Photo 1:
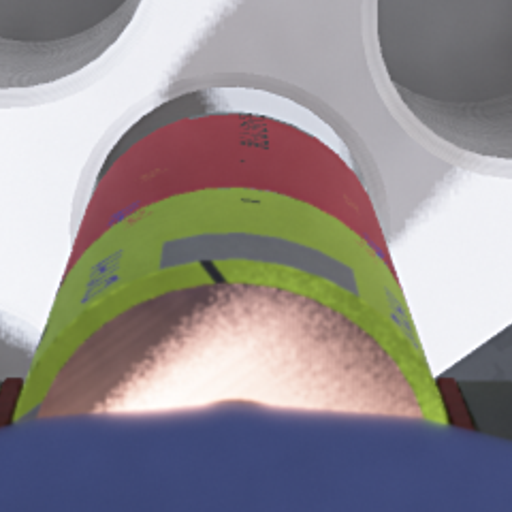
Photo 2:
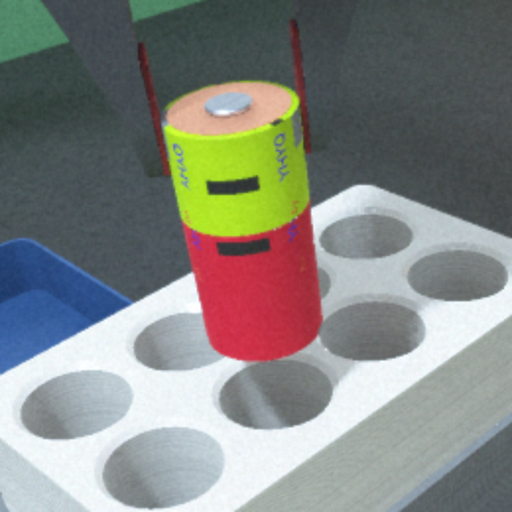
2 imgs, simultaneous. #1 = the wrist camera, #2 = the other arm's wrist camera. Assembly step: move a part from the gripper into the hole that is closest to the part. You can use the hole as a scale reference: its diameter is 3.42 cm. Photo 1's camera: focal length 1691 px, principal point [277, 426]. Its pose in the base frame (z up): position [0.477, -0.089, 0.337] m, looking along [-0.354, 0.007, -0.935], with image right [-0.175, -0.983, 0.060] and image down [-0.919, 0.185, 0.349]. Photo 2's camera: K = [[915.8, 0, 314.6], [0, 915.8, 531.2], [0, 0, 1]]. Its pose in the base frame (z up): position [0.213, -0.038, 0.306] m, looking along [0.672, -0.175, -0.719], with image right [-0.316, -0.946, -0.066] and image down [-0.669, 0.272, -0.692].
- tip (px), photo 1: [230, 264]
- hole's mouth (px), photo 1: [230, 234]
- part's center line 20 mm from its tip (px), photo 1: [230, 318]
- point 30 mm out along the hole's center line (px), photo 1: [240, 305]
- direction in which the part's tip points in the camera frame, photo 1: [-0.03, -0.35, 0.94]
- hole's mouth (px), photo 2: [275, 388]
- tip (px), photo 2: [265, 327]
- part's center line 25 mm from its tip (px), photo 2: [251, 247]
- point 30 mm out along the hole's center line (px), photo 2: [264, 300]
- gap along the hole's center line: 20.2 mm
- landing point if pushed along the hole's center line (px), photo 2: [272, 385]
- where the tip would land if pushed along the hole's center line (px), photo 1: [225, 220]
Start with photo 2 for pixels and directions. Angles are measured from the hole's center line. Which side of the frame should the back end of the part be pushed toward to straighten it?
Right
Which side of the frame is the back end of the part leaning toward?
Left
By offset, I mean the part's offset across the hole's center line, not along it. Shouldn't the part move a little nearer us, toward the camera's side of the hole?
Yes
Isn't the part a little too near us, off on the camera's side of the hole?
No
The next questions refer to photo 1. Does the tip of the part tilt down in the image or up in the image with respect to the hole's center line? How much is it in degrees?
0 deg
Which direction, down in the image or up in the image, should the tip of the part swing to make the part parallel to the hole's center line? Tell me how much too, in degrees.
0 deg
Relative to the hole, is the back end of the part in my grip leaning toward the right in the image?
No
